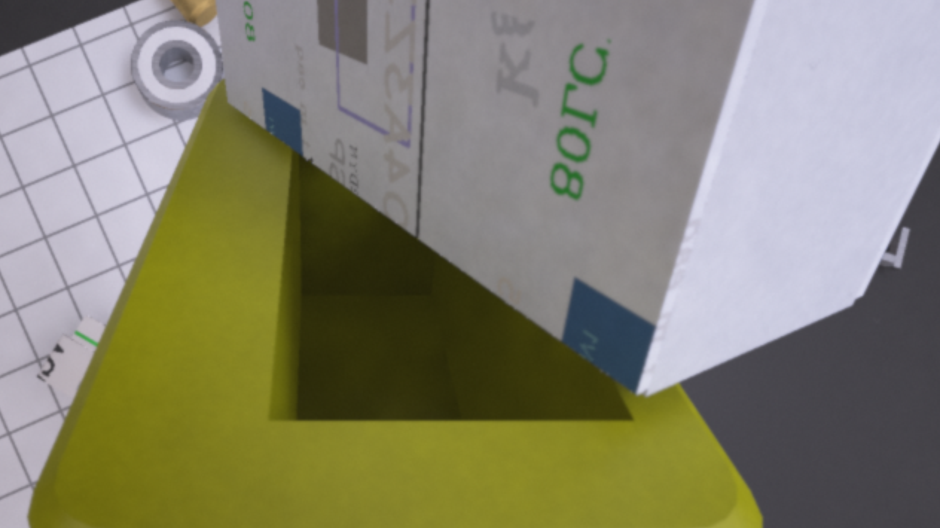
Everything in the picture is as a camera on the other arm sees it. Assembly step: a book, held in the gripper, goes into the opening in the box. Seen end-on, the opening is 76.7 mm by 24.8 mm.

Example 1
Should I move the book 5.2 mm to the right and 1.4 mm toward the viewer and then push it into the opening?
No. That move goes the wrong way. Tilt the book's tail end 2.5 deg to the right, pivoting on its tip. Turn it 26.8 deg clockwise, as seen from its tail end. Move the book 5.2 mm to the left and 1.4 mm toward the viewer. Then push it straight in.
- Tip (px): (446,173)
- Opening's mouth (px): (398,189)
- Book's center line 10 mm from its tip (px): (453,80)
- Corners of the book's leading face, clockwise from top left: (232,105), (366,79), (852,301), (637,396)
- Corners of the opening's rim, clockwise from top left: (297,89), (454,89), (634,421), (268,421)
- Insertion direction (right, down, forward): [0.00, 0.80, 0.59]
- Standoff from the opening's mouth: 1.6 mm
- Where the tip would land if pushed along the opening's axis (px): (445,187)
